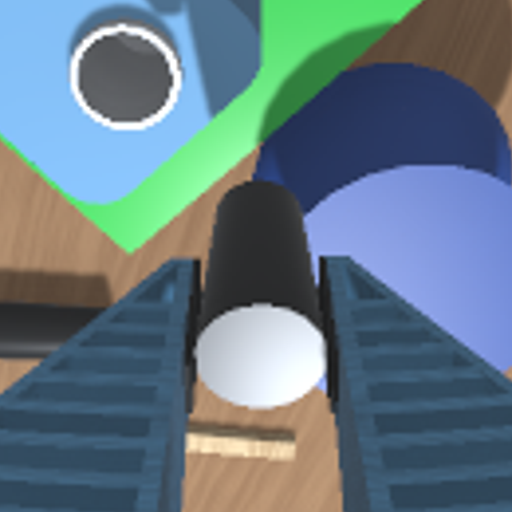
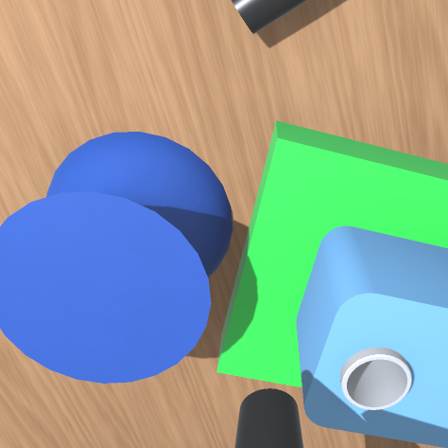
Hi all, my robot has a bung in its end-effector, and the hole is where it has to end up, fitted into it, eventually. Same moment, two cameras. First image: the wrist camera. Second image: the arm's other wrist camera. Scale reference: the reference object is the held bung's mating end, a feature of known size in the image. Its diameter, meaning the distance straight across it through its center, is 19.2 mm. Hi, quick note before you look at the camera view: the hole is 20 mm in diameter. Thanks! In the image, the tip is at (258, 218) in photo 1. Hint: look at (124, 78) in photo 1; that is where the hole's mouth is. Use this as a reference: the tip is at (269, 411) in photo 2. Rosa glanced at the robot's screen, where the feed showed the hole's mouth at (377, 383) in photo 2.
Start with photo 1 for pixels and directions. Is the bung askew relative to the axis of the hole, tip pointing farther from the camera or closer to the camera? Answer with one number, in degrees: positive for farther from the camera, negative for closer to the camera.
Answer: 0
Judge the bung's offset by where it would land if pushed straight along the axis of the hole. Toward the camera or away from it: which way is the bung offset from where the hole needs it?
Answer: Away
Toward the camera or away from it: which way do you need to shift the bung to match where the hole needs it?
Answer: Toward
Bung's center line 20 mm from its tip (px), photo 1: (259, 273)
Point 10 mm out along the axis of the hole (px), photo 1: (117, 96)
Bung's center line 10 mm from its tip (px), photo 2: (269, 439)
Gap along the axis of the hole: 16.2 mm
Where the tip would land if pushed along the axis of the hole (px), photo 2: (268, 373)
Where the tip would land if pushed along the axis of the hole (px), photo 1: (258, 181)
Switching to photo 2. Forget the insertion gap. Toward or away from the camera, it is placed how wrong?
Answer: Too much toward the camera
